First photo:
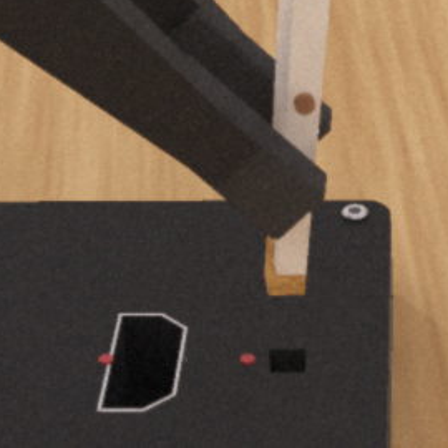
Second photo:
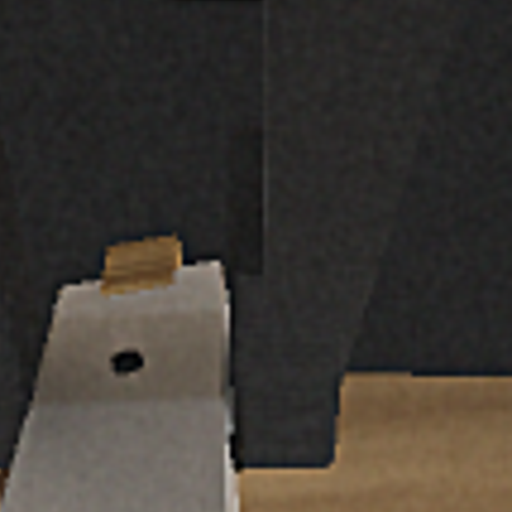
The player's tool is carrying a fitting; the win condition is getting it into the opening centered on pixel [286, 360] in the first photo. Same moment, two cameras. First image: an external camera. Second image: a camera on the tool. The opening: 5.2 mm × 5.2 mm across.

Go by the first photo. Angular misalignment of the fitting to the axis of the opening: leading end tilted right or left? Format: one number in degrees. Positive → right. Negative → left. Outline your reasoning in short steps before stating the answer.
Leading end at (284, 285)
30 mm back along its center line: (298, 77)
If it were straight, that would be at (273, 82)
The difference has a component of 24.5 px right
At about 8.09 px/mm, that's 24.5 / 8.09 = 3.0 mm
Its back end leans asin(3.0 / 30) = 6° that way, so its leading end points left
=> -6
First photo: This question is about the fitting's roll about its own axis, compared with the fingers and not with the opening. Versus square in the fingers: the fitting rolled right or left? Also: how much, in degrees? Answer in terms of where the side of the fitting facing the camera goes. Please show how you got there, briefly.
Across its leading end, its midline runs from (266, 285) to (302, 285)
Square in the fingers, that would run from (266, 284) to (302, 287)
So it's rolled about 10° right
=> right, 10°
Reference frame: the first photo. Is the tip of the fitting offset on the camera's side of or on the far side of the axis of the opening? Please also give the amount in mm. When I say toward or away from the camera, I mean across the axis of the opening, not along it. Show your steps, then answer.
The first photo: leading end at (284, 285), opening at (286, 360)
The second photo: leading end at (149, 272), opening at (277, 195)
Let g be the gap along the axis, d the offset away from the first photo's camera, and s the offset to the right in the first photo
s ≈ 0.2 mm
In the first photo it looks 9.6 mm out along the axis: 0.8 g + 0.59 d = 9.6
In the second photo it looks -7.6 mm across the axis (right is positive): 0.97 d + 0.26 s = -7.6
Solving: g = 17.8 mm, d = -7.9 mm
=> camera's side, 7.9 mm
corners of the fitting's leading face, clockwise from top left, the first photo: (264, 276), (299, 275), (304, 295), (268, 295)
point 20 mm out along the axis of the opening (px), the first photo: (280, 238)
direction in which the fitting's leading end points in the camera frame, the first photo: [-0.06, 0.92, 0.40]
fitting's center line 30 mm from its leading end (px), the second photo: (126, 475)
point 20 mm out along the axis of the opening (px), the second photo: (263, 271)
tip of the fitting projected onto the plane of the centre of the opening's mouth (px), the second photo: (172, 205)
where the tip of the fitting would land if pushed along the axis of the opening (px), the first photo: (289, 396)
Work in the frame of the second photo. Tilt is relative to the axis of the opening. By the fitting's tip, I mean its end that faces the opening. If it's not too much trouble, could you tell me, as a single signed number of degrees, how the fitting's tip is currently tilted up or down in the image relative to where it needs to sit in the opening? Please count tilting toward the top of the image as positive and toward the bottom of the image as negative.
+6°
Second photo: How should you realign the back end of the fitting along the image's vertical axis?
Tilt it up
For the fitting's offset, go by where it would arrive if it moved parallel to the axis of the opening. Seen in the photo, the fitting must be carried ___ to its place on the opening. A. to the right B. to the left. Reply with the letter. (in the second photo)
A
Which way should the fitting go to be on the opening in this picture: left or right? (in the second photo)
right
